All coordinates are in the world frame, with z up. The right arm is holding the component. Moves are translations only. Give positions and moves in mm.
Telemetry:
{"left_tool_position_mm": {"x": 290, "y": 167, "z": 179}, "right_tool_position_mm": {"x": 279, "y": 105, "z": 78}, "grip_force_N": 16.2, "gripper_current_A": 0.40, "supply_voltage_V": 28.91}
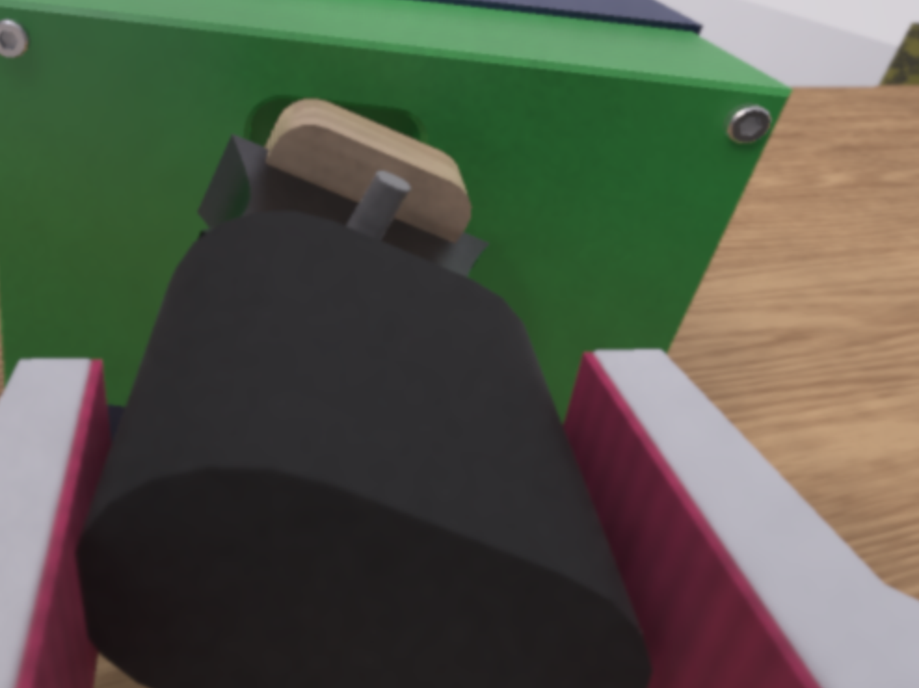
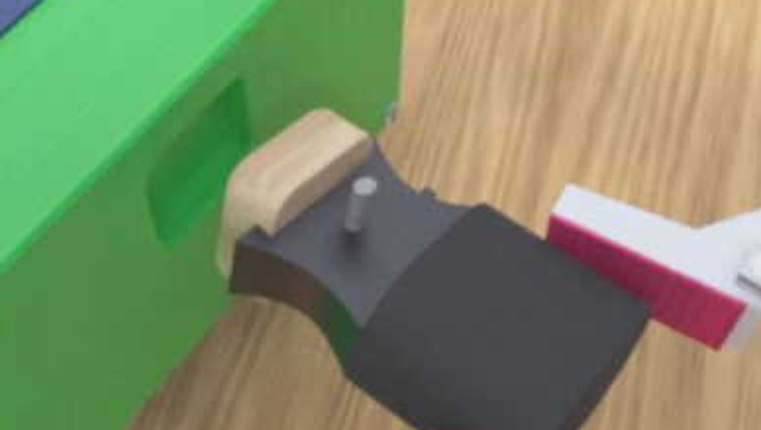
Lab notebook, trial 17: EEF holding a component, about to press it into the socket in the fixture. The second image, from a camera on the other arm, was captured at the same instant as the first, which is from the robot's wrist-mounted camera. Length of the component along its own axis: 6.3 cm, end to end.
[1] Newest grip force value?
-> 16.2 N
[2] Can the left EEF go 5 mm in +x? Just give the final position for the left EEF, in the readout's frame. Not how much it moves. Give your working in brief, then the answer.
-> Now at {"x": 290, "y": 167, "z": 179}
Move by {"x": 5, "y": 0, "z": 0}
x: 290 + 5 = 295
y: 167 + 0 = 167
z: 179 + 0 = 179
Answer: {"x": 295, "y": 167, "z": 179}
